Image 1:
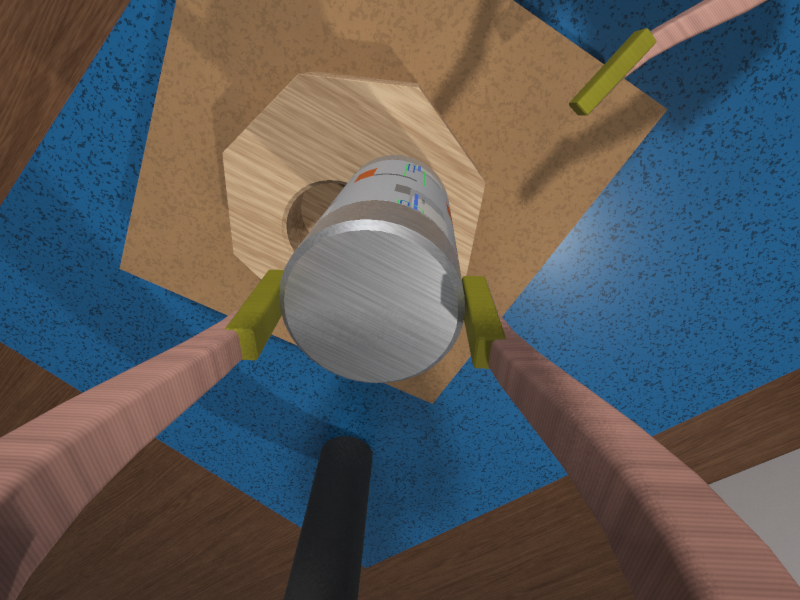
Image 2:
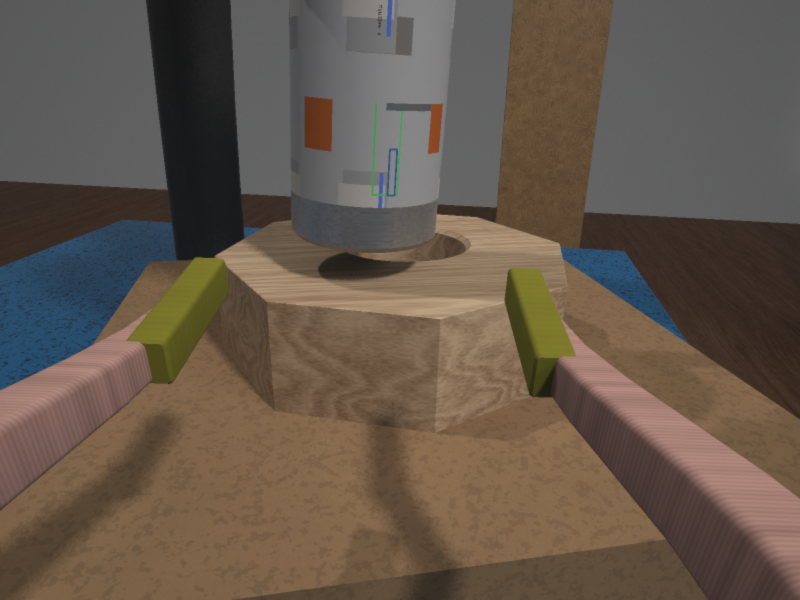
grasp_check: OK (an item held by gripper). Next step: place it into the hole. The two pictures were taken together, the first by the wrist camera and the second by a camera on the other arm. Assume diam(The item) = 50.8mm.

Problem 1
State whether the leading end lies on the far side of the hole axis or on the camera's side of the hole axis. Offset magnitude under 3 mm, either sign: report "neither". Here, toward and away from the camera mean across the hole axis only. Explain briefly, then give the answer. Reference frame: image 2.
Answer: Image 2: leading end at [363, 232], hole at [402, 240]
Image 1: leading end at [396, 209], hole at [335, 234]
Let g be the gap along the axis, d the offset away from image 2's camera, and s the offset to the right in image 2
s ≈ -15.1 mm
In image 2 it looks 2.5 mm out along the axis: 0.96 g + 0.27 d + 0.01 s = 2.5
In image 1 it looks -23.7 mm out along the axis: 0.4 g + 0.9 d - 0.17 s = -23.7
Solving: g = 12.5 mm, d = -34.8 mm
=> Camera's side
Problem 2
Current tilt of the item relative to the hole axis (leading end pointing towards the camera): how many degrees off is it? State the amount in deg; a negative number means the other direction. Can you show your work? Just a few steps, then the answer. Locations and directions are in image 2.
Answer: If it were straight, the item would be seen about 75° from end-on
It's seen about 74° from end-on
Its rear end leans 75 - 74 = 1° towards the camera, so its leading end points away from the camera
=> -1
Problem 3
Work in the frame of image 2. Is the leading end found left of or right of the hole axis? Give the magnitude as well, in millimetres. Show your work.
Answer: Leading end at [363, 232], hole at [402, 240]
Gap along the axis ≈ 12.6 mm
Pushed straight in, it lands at [363, 266]
Its miss has a component of 38.4 px left
Scale that way ≈ 2.54 px/mm
Offset = 38.4 / 2.54 = 15.1 mm
=> Left, 15.1 mm
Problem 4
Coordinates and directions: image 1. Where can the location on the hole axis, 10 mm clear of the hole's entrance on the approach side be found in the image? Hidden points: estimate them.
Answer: [331, 241]
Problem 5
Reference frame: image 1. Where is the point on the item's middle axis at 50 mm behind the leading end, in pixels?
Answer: [387, 245]
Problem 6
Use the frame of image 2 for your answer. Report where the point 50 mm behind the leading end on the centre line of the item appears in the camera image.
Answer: [369, 83]
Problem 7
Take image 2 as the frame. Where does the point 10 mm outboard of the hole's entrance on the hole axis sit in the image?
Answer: [403, 217]
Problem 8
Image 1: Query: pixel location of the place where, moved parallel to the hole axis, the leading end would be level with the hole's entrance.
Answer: [397, 201]
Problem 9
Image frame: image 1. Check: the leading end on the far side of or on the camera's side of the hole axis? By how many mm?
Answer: Camera's side, 28.1 mm
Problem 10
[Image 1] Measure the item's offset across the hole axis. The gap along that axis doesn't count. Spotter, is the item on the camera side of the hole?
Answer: Yes
